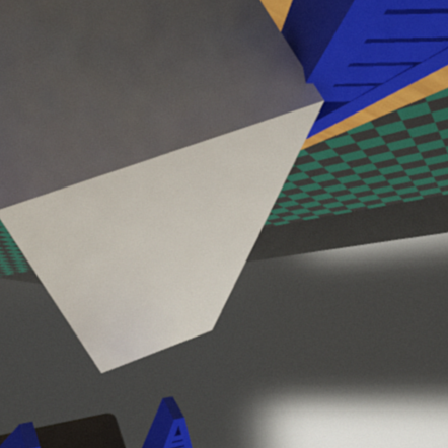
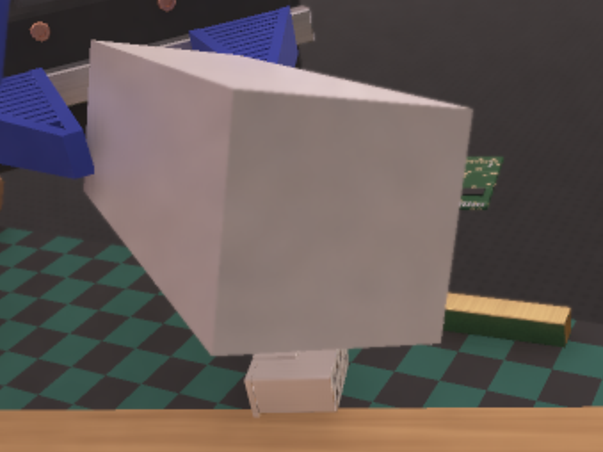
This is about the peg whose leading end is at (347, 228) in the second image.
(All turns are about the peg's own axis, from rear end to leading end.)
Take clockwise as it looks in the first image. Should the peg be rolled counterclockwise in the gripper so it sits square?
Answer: no

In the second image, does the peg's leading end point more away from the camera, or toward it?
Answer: toward
